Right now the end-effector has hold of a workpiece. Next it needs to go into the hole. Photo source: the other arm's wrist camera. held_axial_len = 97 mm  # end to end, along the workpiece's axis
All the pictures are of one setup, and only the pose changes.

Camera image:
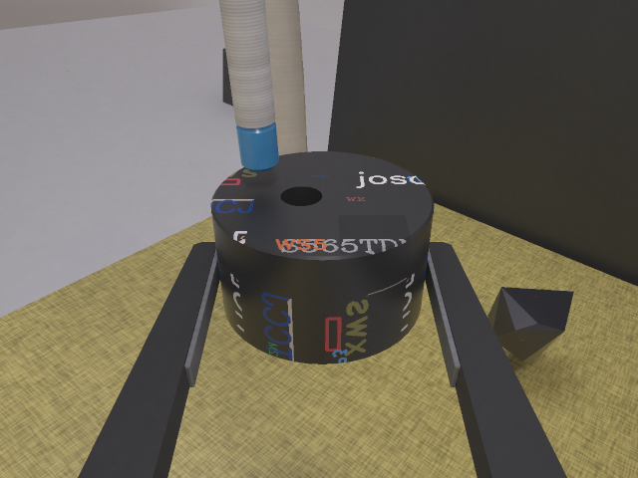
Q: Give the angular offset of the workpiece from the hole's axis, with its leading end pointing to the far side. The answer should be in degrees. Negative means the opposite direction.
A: +2
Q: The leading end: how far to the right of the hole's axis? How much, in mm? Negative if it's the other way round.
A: -7.9
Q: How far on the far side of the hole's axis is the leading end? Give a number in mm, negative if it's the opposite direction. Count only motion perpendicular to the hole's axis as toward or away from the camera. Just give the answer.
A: +6.1
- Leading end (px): (260, 165)
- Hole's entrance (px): (301, 196)

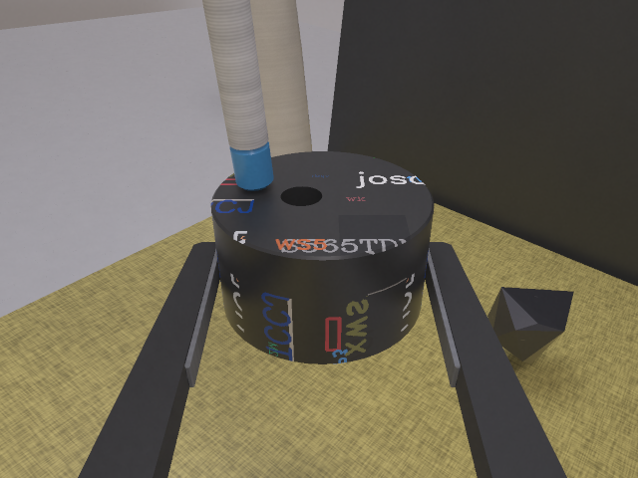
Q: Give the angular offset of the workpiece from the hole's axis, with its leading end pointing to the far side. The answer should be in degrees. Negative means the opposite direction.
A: +4
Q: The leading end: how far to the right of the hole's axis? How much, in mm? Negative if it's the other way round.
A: -9.1
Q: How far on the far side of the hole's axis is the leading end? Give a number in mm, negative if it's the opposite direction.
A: +4.6
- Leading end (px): (255, 183)
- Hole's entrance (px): (301, 196)

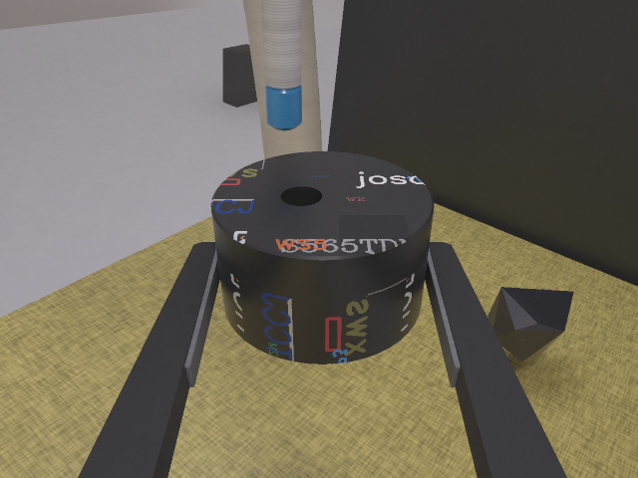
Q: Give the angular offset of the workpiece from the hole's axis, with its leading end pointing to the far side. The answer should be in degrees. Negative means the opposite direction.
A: +3
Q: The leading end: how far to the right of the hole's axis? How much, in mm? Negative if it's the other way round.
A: -3.1
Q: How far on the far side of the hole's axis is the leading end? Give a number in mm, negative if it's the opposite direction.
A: +18.7
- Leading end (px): (284, 125)
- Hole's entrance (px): (301, 196)

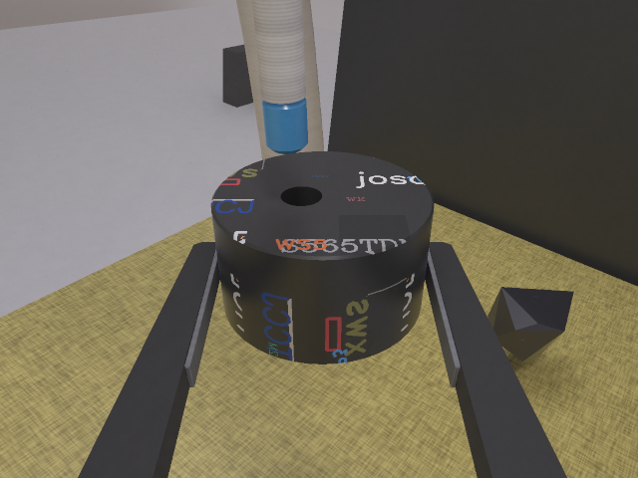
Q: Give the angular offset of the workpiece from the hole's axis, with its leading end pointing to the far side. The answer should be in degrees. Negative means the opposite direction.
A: +2
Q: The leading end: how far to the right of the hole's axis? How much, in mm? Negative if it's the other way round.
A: -2.4
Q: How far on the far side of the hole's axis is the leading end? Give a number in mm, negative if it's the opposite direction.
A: -3.2
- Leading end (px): (287, 147)
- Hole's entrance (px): (301, 196)

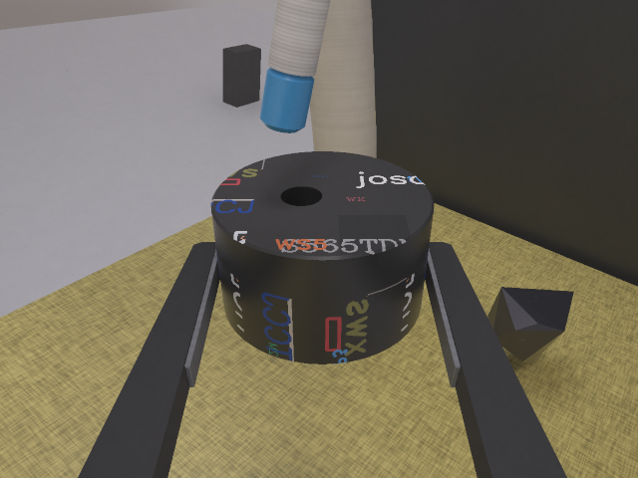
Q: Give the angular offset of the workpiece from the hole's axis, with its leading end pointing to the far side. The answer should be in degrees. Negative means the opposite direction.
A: -2
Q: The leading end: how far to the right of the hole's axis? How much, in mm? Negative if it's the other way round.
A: -3.2
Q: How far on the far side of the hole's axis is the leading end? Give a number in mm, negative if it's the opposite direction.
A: -8.6
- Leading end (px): (281, 126)
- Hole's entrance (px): (301, 196)

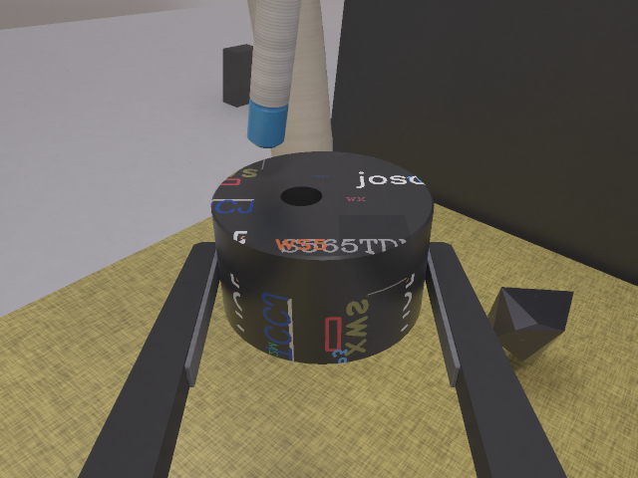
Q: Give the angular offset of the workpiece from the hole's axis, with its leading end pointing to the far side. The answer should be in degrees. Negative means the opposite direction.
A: +9
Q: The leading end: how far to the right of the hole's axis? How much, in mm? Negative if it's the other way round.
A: -6.8
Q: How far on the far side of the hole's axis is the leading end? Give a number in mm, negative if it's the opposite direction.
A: +10.0
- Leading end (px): (265, 141)
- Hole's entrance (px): (301, 196)
